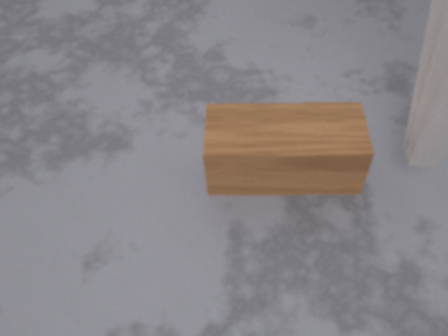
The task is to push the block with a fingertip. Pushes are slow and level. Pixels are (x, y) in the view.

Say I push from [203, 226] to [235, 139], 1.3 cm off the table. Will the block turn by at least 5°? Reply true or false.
true
